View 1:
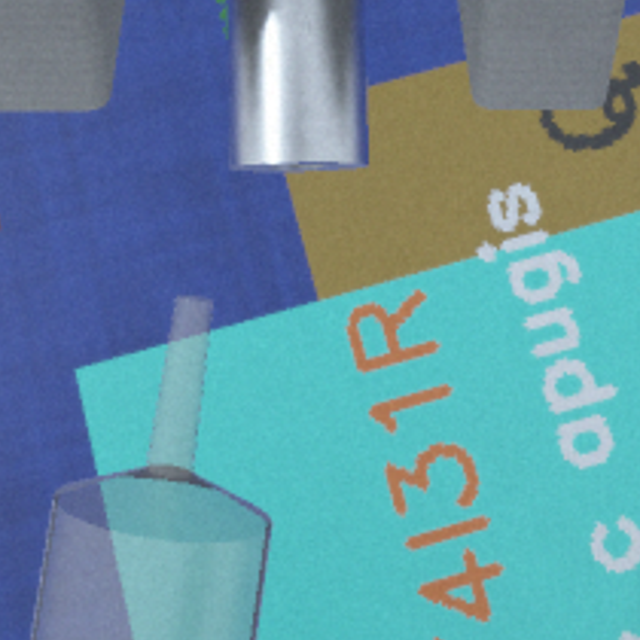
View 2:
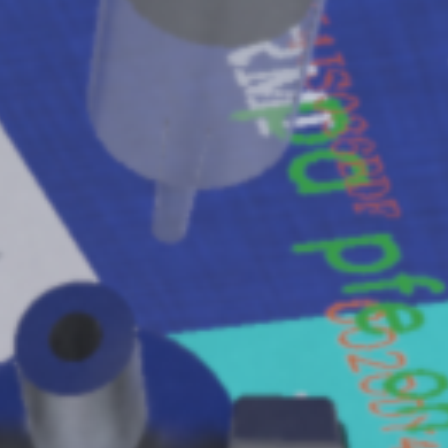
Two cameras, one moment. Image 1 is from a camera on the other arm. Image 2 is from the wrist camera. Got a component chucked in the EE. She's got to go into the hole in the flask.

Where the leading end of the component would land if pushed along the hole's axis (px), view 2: (173, 290)

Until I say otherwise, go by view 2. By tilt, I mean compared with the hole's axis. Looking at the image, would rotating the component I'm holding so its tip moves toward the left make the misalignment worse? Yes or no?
Yes

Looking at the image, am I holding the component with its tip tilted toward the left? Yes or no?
Yes
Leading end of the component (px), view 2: (168, 228)
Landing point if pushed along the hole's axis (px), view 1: (194, 173)
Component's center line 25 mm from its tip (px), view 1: (149, 604)
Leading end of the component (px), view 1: (195, 298)
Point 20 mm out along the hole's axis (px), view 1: (303, 417)
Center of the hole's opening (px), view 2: (75, 336)

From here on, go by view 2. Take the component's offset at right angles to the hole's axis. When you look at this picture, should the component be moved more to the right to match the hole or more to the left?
left
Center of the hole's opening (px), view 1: (298, 167)
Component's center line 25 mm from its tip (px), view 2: (203, 41)

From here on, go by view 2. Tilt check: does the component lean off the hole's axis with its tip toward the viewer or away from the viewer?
Toward

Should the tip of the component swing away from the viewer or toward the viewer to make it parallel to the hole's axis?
Away

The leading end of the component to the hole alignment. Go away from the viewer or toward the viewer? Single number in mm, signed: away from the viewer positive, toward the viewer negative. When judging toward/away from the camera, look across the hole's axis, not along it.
-3
